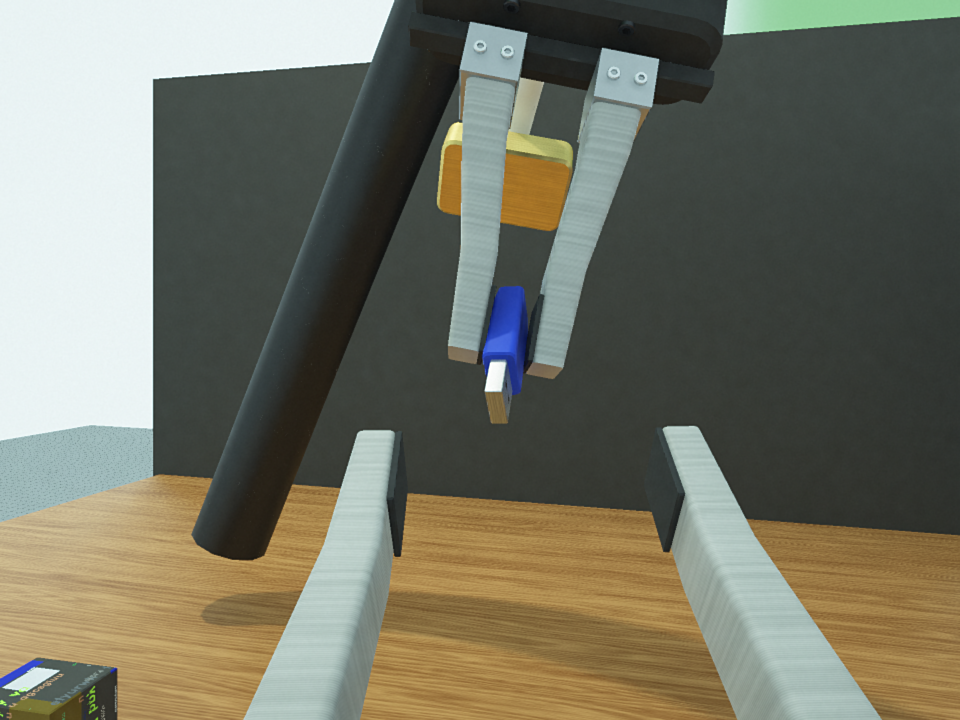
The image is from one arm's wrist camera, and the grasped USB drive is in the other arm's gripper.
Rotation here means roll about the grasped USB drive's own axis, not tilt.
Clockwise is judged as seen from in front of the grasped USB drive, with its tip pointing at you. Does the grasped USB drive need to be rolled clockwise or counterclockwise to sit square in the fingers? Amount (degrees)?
clockwise, 16.8 degrees
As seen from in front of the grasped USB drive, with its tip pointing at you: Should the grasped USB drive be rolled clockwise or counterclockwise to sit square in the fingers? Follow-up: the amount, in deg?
clockwise, 16.8 degrees
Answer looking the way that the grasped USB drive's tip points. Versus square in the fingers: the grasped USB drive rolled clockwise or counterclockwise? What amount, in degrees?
clockwise, 16.8 degrees
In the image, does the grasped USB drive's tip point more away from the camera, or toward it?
toward
